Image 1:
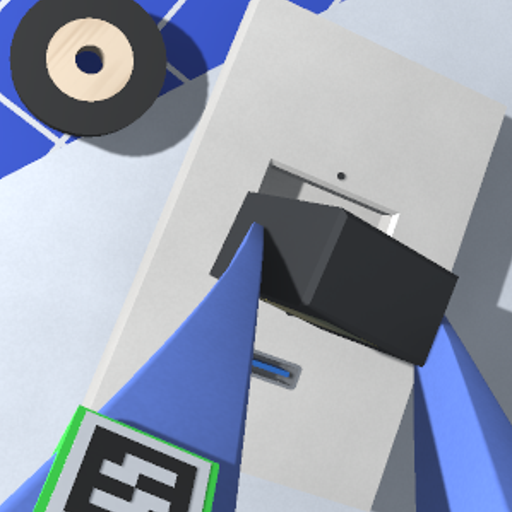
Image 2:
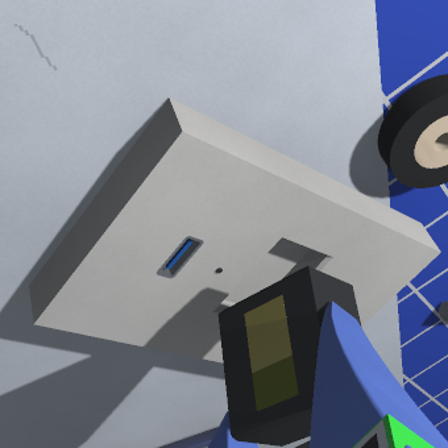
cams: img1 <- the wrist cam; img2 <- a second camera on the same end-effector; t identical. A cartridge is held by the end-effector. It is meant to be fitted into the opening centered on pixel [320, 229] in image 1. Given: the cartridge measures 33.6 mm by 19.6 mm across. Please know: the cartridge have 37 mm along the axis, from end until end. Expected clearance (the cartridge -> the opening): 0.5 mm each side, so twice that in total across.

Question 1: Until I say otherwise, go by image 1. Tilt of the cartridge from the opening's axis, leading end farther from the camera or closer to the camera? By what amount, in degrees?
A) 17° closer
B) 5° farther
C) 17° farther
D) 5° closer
A

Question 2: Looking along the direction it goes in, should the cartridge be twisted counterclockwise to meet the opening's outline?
Yes.

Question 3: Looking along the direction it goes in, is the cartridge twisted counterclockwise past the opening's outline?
No.

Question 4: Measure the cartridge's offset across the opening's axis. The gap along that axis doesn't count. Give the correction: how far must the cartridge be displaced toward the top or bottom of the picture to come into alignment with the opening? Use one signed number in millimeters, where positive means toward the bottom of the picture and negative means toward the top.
-9 mm

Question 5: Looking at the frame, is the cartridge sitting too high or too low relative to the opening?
Too low

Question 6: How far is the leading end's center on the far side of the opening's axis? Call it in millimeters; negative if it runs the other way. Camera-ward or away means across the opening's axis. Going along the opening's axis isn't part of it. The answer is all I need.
-13
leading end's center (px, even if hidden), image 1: (284, 262)
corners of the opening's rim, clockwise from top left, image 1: (273, 164), (394, 215), (367, 292), (242, 243)
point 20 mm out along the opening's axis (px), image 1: (348, 232)
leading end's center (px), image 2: (284, 296)
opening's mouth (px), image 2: (271, 286)
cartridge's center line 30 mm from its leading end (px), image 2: (300, 399)
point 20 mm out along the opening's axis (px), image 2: (292, 336)
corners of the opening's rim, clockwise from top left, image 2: (282, 241), (328, 258), (261, 327), (214, 314)
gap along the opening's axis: 17 mm
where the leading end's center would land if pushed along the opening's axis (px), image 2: (265, 254)
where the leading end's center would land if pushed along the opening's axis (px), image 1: (265, 257)

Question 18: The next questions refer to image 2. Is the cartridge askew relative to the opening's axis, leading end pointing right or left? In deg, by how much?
right, 13°

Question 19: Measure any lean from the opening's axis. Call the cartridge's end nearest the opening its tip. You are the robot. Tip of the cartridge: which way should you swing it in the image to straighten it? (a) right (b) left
b
